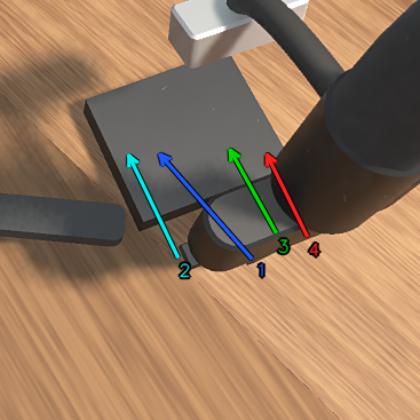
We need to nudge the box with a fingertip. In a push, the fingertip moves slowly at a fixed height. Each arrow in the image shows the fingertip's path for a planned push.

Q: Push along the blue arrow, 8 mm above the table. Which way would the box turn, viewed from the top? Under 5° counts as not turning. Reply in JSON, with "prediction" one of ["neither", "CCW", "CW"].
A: {"prediction": "CW"}
